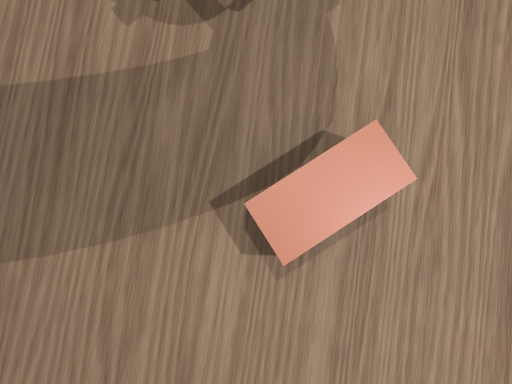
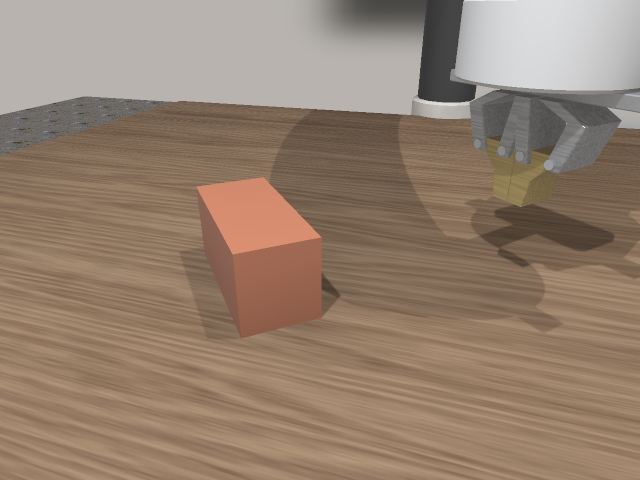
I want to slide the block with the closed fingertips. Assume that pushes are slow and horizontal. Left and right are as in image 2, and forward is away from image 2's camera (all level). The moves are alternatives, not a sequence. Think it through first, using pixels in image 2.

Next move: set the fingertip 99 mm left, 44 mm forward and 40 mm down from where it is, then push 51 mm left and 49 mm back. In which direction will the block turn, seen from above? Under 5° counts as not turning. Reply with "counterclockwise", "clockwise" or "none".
Center of mass: (253, 246)
Path: (323, 231) to (228, 271)
Looking along the push, its line passes 10 mm right of the center of mass.
Pushing on the right turns it counterclockwise.
Answer: counterclockwise

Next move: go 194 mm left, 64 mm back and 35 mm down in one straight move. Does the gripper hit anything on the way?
Path of the gripper's tip: (520, 197) to (93, 335)
Height above the table: 47 mm to 11 mm
After 94 mm, a finger hits the block at (307, 223).
Answer: Yes

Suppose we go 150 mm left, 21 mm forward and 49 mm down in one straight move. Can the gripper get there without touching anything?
Path of the gripper's tip: (520, 197) to (236, 262)
Height above the table: 47 mm to -3 mm
After 110 mm, a finger hits the block at (272, 196).
Answer: No.

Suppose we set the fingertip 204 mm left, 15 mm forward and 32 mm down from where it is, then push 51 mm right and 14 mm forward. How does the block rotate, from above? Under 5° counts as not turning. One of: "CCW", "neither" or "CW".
Center of mass: (253, 246)
Path: (136, 240) to (230, 229)
Looking along the push, its line passes 37 mm left of the center of mass.
Pushing on the left turns it clockwise.
Answer: CW

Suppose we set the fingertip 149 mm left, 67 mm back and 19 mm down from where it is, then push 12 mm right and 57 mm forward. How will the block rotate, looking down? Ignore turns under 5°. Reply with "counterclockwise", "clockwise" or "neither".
Center of mass: (253, 246)
Path: (196, 307) to (248, 240)
Looking along the push, its line passes 1 mm left of the center of mass.
The fingertip meets that side 55° from head-on, so it slides along it, and the force ends up right of the center of mass.
That turns it counterclockwise.
Answer: counterclockwise

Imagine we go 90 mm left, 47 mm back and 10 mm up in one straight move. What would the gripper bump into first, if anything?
Path of the gripper's tip: (520, 197) to (345, 216)
Height above the table: 47 mm to 57 mm
Nothing is in the way.
Answer: Nothing

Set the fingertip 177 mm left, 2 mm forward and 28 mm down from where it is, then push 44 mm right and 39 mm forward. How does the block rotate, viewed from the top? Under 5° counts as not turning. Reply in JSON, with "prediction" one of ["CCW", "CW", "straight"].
Center of mass: (253, 246)
Path: (176, 245) to (266, 215)
Looking along the push, its line passes 33 mm left of the center of mass.
Pushing on the left turns it clockwise.
Answer: {"prediction": "CW"}
